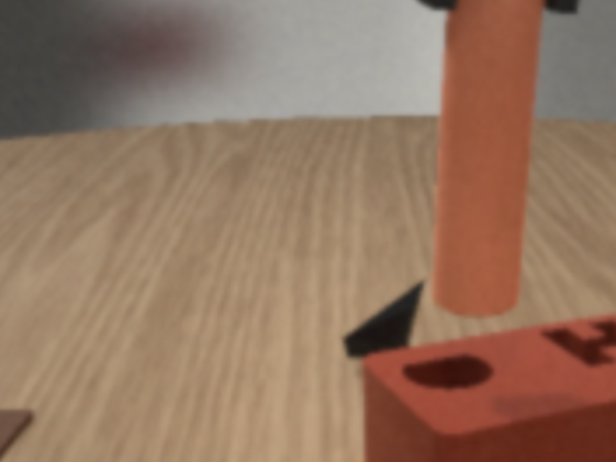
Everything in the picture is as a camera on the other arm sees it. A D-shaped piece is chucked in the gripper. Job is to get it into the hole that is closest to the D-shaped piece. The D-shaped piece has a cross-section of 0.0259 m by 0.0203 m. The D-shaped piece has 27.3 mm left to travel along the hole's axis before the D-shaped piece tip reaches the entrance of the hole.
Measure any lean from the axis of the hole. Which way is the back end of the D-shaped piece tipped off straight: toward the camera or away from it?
The back end is tipped toward the camera.

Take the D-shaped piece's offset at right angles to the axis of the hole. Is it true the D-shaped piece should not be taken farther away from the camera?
No

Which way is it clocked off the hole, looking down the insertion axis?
Clockwise

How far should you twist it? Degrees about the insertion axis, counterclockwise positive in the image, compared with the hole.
+14

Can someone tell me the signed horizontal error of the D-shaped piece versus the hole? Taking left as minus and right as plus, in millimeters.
+8 mm

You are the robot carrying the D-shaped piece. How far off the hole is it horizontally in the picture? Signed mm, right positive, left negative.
+8 mm

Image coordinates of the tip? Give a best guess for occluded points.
(475, 301)

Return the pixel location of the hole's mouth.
(447, 369)

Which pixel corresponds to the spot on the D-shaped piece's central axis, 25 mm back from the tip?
(479, 223)

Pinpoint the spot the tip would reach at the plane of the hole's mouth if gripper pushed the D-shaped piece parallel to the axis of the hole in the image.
(471, 383)

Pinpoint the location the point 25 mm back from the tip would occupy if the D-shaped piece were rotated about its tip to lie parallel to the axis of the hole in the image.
(478, 221)
